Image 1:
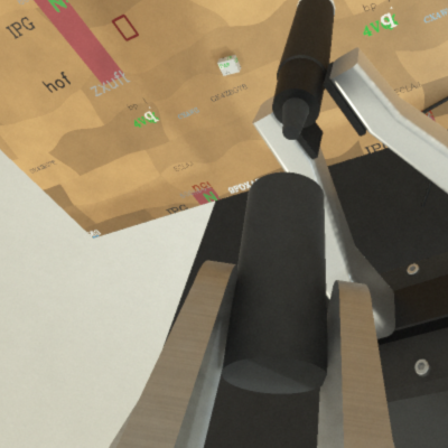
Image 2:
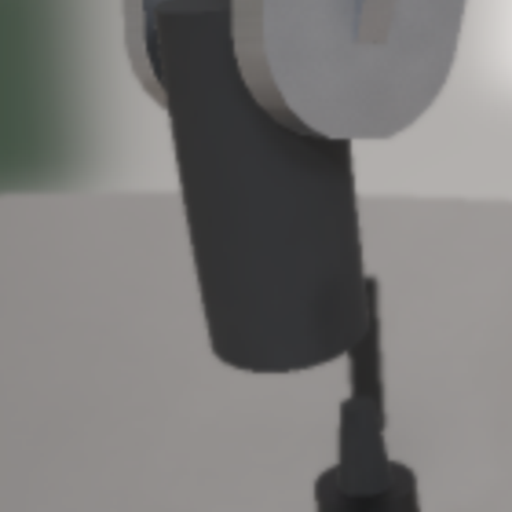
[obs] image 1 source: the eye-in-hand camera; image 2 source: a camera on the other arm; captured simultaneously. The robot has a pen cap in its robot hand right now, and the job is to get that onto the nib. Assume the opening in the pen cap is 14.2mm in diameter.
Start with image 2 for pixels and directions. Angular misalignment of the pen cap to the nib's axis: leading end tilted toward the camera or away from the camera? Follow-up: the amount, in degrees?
Away, 8 degrees
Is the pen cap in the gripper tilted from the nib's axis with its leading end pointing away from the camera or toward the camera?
Away
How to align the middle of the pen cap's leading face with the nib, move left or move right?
Right
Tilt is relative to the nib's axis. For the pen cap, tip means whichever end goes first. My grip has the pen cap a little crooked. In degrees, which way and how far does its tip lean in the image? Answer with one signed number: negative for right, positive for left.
-3°
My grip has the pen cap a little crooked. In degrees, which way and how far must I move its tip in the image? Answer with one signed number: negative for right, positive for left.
3°
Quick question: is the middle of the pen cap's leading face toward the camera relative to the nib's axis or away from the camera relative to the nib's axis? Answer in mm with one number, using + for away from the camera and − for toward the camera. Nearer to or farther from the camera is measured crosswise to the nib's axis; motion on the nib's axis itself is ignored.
-6
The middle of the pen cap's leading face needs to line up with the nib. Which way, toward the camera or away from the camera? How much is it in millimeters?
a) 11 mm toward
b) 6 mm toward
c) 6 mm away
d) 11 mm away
c
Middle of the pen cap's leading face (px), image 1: (286, 195)
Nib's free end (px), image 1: (291, 133)
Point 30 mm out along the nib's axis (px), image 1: (269, 240)
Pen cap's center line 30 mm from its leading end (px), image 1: (276, 346)
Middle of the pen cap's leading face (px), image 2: (290, 332)
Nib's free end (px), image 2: (357, 403)
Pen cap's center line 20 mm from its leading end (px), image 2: (262, 144)
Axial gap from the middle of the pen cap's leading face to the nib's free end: 11 mm
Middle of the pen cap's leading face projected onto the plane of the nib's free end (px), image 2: (301, 431)
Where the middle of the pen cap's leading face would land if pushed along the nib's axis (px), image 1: (292, 162)
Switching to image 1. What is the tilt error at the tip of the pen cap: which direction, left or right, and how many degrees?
Left, 5°
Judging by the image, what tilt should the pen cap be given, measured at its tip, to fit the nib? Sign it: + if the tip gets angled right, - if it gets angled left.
5°
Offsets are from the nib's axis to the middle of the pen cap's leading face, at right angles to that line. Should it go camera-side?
Yes.
